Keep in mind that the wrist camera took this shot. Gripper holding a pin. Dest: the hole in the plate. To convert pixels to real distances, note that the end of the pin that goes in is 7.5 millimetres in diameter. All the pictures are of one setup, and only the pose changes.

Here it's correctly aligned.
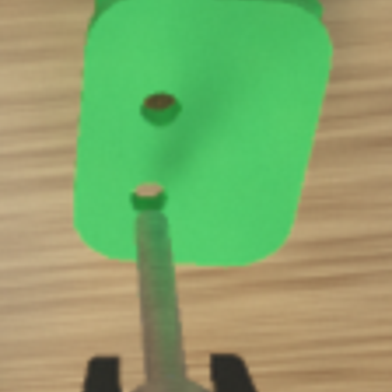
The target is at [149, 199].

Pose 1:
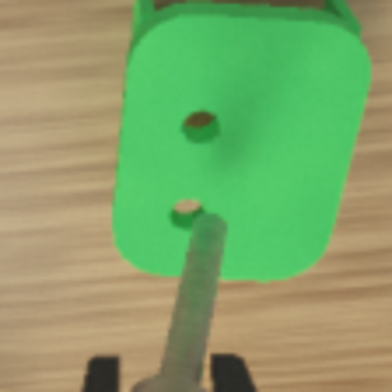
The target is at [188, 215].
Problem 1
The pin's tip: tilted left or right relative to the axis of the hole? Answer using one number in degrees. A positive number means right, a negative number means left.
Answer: 13.5
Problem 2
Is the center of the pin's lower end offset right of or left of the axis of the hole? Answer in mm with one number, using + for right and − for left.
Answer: 4
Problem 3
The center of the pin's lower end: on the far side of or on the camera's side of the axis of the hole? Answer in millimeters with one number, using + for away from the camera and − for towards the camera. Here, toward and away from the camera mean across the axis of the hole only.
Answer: -4

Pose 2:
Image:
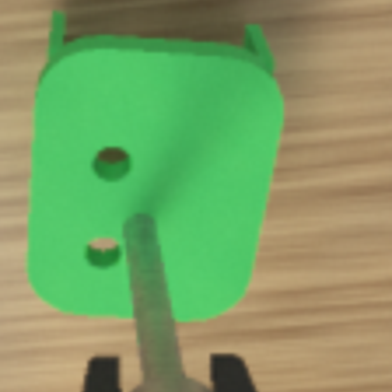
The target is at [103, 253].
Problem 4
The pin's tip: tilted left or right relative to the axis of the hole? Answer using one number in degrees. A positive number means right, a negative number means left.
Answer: -2.8
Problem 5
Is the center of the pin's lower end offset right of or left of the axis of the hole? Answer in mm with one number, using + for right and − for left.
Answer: 8
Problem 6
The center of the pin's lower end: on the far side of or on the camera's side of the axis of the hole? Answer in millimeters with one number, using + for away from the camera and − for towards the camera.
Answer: -7

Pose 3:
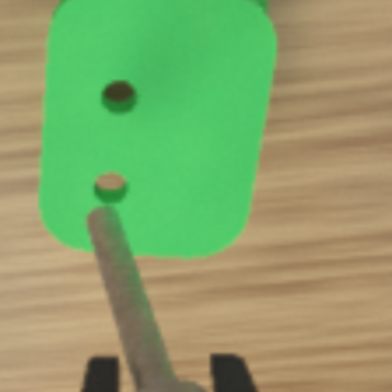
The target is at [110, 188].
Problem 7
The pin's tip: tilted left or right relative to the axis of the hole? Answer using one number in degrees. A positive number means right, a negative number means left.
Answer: -11.1
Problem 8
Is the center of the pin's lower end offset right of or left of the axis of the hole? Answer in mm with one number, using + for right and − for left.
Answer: -2
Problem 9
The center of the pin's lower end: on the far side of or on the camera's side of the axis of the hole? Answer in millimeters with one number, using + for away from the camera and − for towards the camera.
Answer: -4

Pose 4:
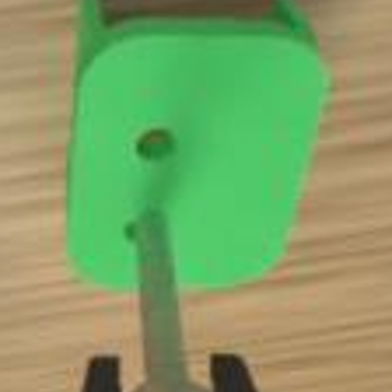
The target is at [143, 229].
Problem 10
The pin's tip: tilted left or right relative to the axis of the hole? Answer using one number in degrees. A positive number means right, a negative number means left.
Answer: 4.7
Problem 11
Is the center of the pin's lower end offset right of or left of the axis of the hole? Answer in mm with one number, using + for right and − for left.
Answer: 2
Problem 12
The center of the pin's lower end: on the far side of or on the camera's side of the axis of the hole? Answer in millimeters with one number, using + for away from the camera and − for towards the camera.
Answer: -5

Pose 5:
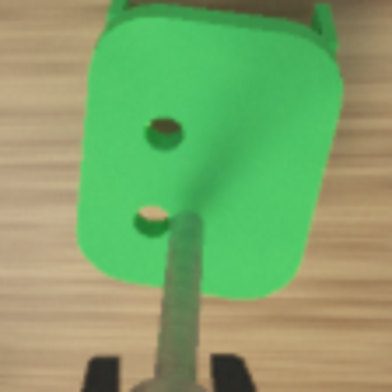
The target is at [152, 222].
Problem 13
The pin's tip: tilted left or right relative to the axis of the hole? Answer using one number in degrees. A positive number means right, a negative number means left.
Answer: 0.0
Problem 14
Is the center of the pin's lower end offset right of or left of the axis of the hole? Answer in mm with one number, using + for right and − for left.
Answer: 8
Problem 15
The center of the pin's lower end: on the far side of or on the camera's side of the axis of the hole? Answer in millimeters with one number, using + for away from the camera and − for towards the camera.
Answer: -3
